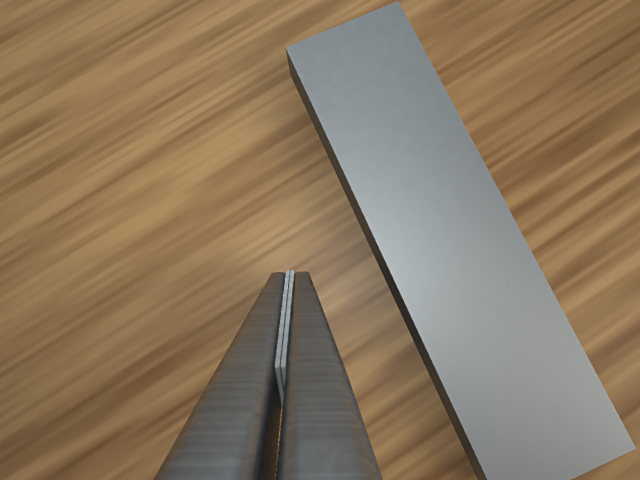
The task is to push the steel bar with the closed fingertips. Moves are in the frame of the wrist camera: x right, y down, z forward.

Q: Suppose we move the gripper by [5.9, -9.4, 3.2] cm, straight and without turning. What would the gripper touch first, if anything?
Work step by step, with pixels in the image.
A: Path of the gripper's tip: [292, 291] to [458, 23]
Height above the table: 0.8 cm to -1.2 cm
After 1.3 cm, a finger hits the table at [319, 272].
Answer: The table
